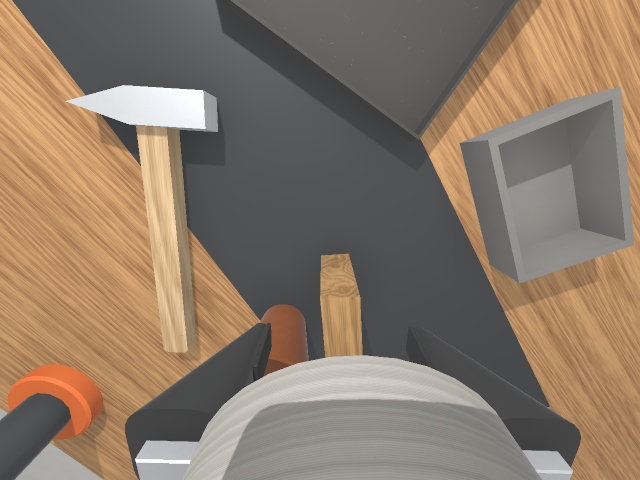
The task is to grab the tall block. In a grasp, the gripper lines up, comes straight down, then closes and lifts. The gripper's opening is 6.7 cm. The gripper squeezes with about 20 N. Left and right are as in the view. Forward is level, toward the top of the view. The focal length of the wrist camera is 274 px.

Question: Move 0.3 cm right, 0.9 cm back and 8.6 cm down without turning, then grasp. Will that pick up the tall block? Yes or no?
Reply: Yes

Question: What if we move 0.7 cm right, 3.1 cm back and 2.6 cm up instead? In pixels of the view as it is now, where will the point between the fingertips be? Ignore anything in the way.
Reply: (356, 435)

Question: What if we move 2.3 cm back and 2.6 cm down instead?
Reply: (335, 341)

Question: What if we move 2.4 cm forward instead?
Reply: (340, 292)
